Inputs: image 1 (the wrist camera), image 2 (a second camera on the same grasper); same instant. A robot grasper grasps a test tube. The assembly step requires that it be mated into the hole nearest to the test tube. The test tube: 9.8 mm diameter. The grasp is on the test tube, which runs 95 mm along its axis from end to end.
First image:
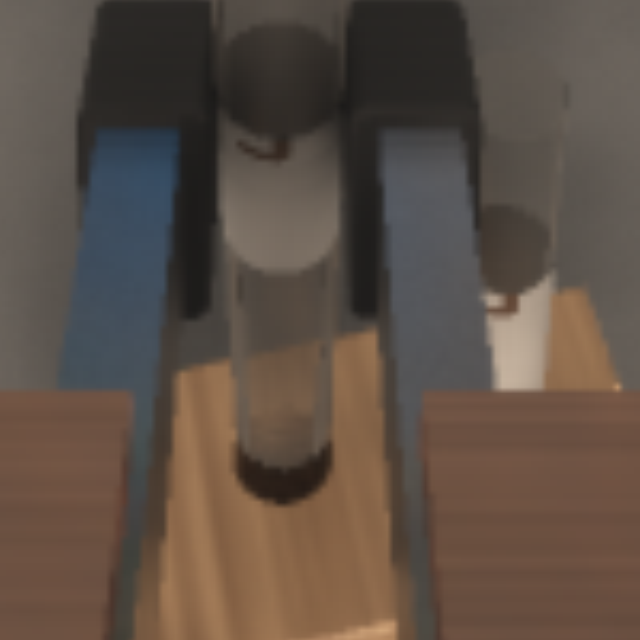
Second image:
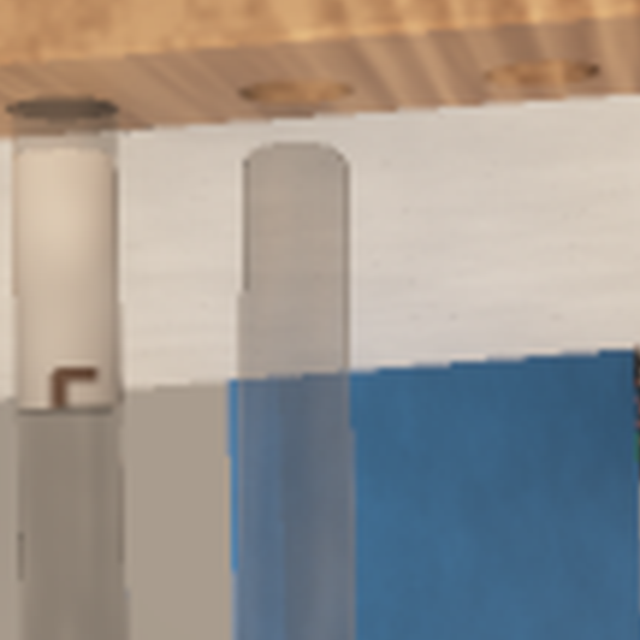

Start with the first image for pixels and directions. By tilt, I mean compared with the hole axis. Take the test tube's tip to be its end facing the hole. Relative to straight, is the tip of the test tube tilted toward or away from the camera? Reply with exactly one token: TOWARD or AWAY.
AWAY

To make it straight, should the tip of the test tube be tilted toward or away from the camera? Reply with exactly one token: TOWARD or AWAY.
TOWARD

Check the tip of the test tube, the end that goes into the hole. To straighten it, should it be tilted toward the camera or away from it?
Toward the camera
